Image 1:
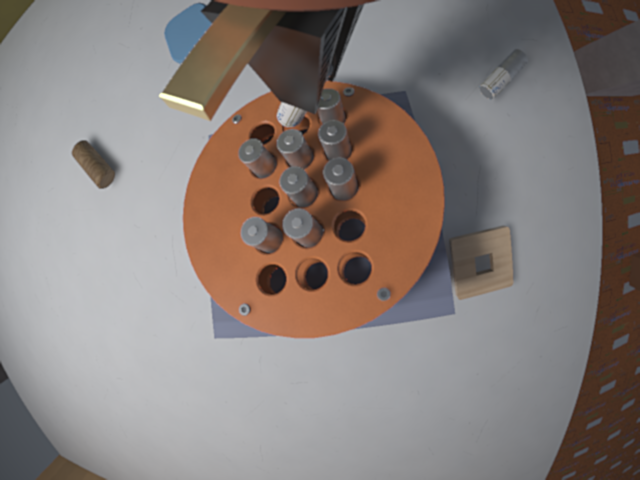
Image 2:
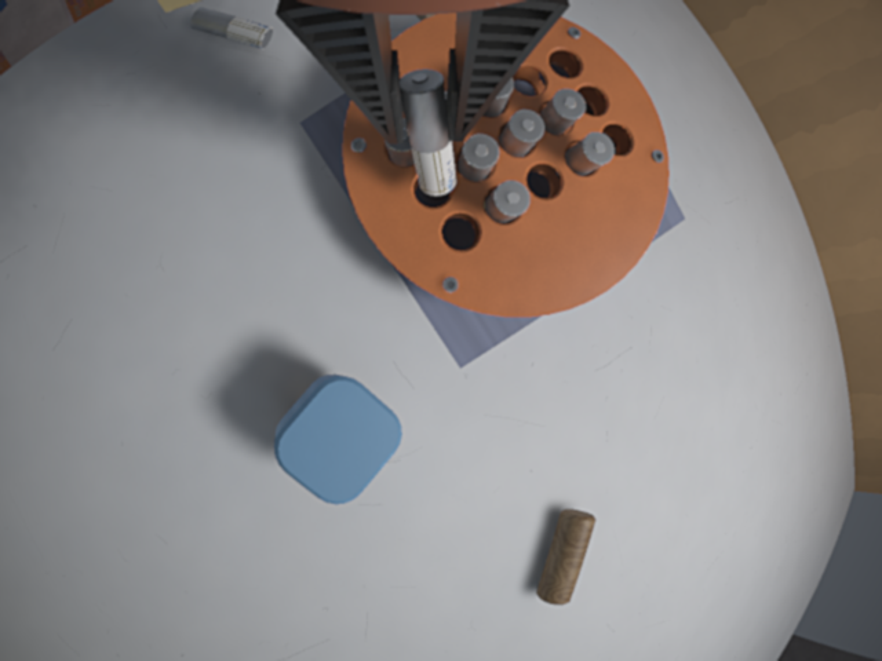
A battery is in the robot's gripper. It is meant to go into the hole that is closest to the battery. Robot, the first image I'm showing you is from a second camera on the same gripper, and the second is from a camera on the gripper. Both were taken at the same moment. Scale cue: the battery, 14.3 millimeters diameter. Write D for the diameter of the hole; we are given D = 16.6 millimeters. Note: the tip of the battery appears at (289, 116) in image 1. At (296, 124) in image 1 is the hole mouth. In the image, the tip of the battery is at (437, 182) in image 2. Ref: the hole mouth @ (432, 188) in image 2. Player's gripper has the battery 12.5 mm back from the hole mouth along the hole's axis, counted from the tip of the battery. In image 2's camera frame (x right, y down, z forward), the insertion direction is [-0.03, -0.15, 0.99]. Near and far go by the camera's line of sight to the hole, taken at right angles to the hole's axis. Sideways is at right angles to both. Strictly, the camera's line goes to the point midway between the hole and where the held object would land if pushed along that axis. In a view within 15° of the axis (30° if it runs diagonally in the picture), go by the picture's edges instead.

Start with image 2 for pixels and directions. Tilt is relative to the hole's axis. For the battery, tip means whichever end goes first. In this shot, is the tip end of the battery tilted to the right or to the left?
It's tilted to the right.
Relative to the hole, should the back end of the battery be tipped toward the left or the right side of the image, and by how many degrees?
Toward the right side, 7 degrees
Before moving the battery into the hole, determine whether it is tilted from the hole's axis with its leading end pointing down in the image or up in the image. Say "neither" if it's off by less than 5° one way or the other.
Down
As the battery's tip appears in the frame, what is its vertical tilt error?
Tip tilted down
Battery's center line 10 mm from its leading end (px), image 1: (293, 108)
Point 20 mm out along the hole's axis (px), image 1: (286, 106)
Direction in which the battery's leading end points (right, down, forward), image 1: [-0.32, 0.07, 0.95]
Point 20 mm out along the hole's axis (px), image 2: (433, 179)
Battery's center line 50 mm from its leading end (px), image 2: (420, 80)
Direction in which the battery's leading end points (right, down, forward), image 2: [0.10, 0.36, 0.93]
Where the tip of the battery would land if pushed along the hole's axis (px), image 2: (436, 188)
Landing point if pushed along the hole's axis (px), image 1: (295, 127)
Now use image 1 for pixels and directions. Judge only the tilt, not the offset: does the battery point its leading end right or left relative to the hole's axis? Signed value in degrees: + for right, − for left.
-24
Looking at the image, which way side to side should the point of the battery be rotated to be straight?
Right
